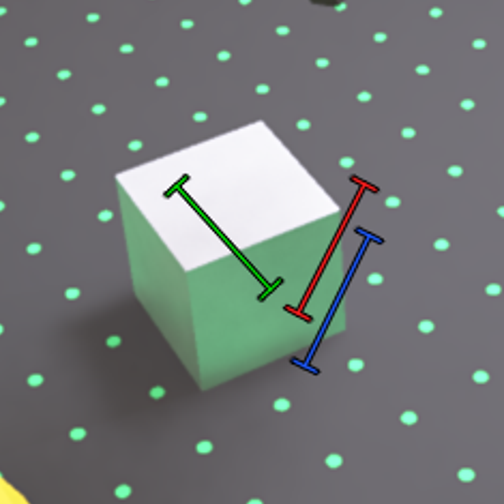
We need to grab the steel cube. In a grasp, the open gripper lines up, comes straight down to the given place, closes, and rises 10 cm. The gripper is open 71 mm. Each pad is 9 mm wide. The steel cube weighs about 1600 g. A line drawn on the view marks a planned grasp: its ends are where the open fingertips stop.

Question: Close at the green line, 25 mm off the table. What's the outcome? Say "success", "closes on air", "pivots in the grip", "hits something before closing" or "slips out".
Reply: hits something before closing
